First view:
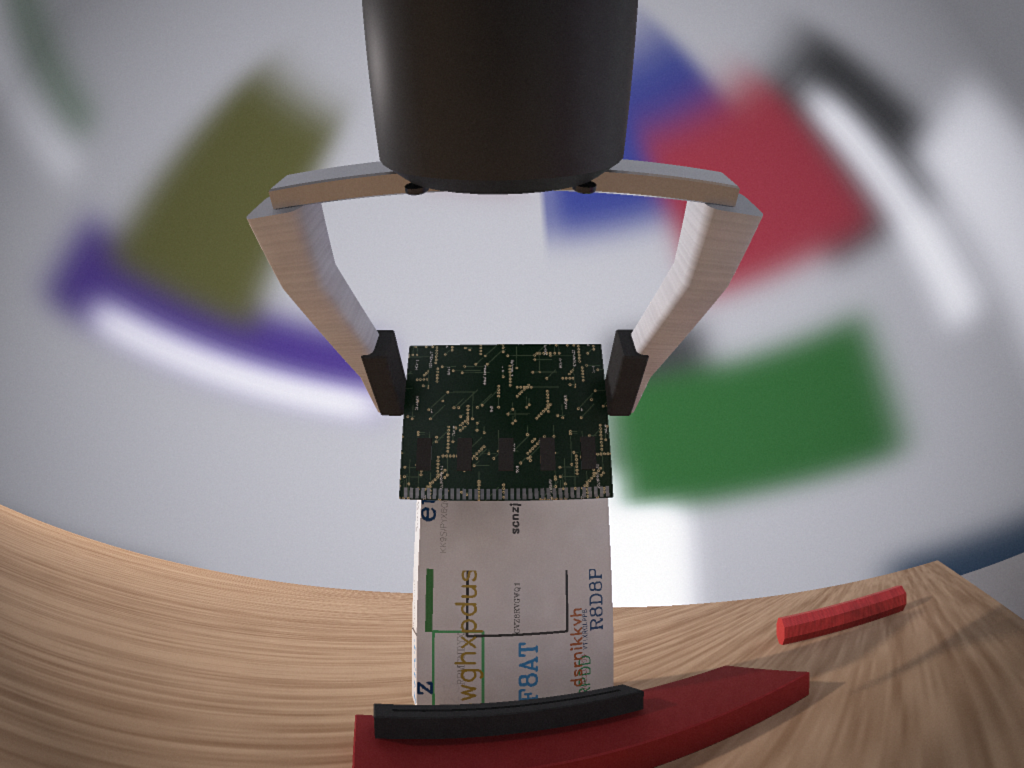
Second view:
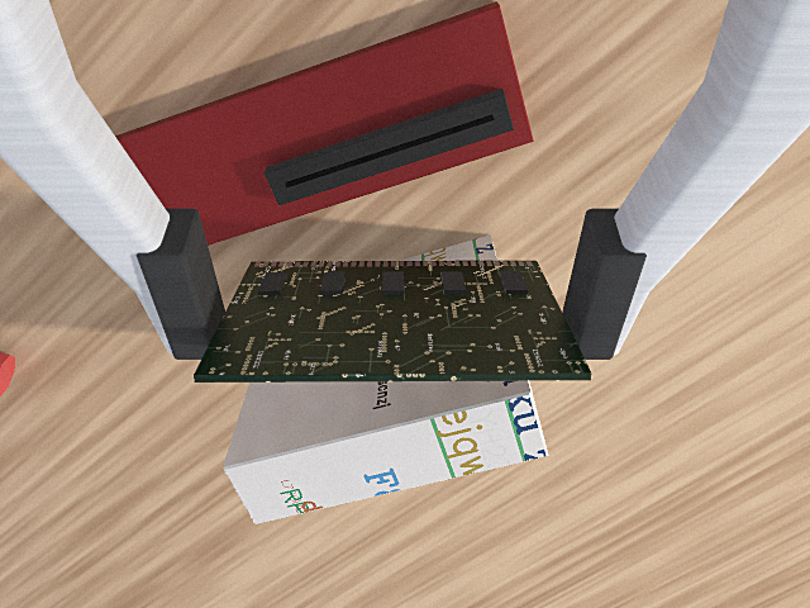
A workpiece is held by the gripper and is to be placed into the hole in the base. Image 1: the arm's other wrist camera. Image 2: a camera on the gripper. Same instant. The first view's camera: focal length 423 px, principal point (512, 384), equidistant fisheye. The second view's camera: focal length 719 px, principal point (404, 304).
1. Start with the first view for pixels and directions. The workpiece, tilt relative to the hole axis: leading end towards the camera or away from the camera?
Away
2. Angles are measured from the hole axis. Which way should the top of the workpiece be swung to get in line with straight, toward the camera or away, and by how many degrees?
Away from the camera, 4.7°
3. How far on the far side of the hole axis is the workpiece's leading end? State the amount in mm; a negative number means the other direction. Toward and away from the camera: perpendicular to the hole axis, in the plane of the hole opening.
7.9
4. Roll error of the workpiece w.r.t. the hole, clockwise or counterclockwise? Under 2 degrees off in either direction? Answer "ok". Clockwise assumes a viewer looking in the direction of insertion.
Clockwise
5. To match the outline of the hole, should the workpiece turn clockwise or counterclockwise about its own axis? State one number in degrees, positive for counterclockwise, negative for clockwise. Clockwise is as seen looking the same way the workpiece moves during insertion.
18.5
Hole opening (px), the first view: (515, 706)
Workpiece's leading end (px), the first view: (505, 500)
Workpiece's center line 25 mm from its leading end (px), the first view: (505, 428)
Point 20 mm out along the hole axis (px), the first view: (515, 645)
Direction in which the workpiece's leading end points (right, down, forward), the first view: [0.01, 0.93, -0.36]
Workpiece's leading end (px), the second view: (394, 263)
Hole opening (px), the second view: (387, 152)
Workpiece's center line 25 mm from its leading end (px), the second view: (393, 304)
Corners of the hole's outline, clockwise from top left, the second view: (287, 181), (489, 115), (491, 121), (289, 187)
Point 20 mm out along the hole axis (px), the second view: (385, 172)
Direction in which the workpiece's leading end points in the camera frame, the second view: [-0.01, -0.42, 0.91]
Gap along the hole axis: 67.1 mm
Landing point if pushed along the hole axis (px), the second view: (396, 175)
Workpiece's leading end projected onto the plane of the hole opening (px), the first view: (505, 699)
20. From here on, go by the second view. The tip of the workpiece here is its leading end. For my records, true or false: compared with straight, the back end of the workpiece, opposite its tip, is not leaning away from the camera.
True
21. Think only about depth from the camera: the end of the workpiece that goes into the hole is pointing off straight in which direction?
Away from the camera
